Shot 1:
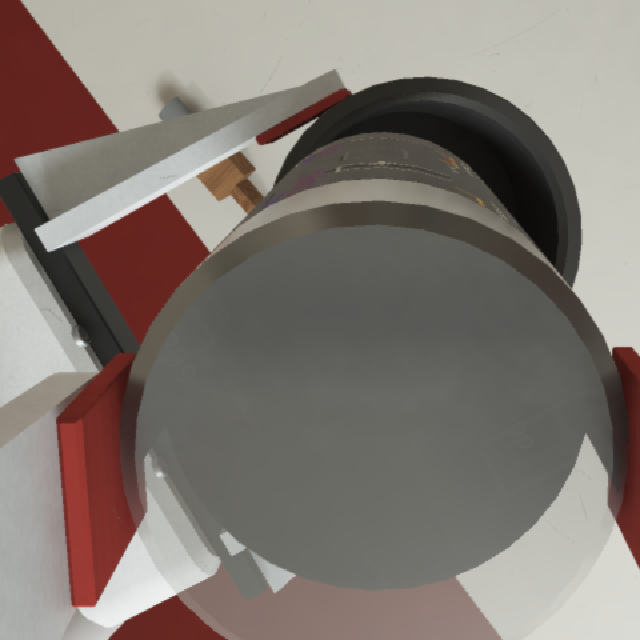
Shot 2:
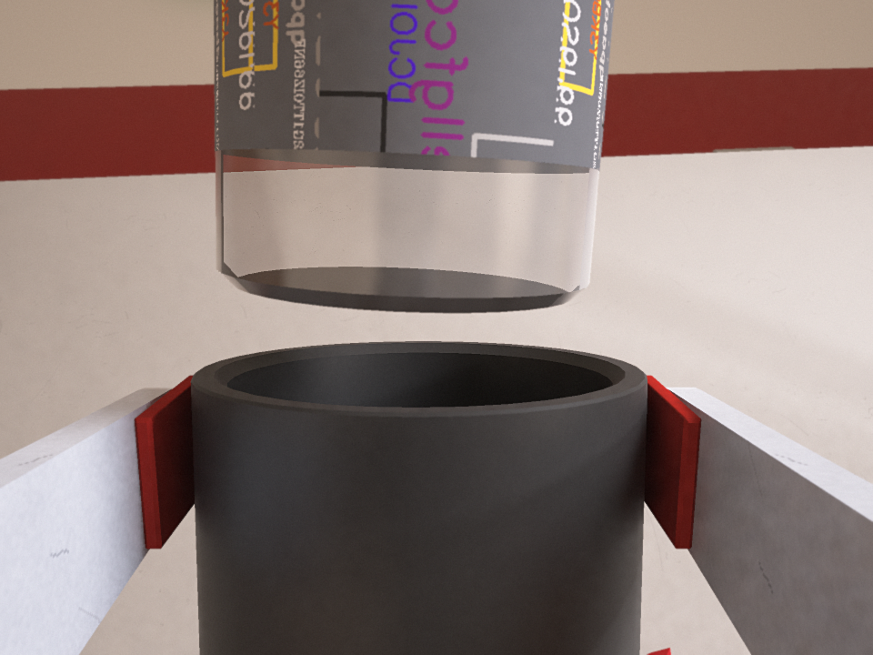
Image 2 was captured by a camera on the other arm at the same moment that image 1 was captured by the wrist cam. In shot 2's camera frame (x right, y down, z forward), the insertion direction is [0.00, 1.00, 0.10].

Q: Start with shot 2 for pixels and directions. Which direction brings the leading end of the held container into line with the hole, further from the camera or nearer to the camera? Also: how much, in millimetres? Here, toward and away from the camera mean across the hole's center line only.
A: 10 mm further
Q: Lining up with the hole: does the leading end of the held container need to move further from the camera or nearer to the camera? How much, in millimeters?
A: 10 mm further
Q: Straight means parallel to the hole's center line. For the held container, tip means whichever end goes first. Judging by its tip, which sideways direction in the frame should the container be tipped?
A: Right
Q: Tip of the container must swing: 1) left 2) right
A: 2
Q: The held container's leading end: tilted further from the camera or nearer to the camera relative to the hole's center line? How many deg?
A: 5° further
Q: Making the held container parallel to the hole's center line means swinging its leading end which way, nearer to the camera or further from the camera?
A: Nearer
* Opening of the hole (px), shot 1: (424, 238)
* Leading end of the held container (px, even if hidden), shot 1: (382, 258)
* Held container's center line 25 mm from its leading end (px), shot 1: (381, 284)
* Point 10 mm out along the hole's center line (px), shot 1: (429, 242)
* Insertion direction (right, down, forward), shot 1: [-0.06, -0.13, 0.99]
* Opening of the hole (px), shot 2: (420, 366)
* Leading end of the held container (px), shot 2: (404, 285)
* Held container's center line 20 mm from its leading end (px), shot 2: (410, 137)
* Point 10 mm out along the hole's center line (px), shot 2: (420, 301)
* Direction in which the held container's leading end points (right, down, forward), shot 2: [-0.05, 0.98, 0.18]
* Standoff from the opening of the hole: 13 mm
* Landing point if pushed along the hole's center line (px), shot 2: (404, 376)
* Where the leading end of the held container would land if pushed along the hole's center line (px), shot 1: (379, 253)
